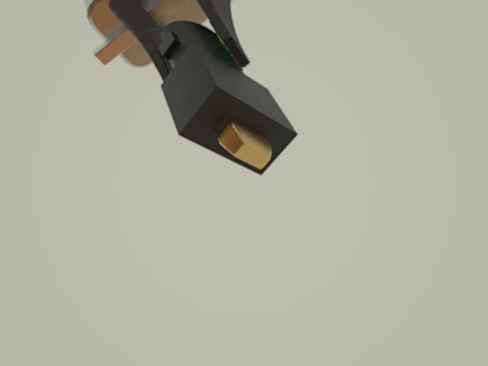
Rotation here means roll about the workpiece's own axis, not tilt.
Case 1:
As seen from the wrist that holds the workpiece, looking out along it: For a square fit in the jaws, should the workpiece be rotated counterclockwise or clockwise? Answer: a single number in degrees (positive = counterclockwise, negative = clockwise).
18
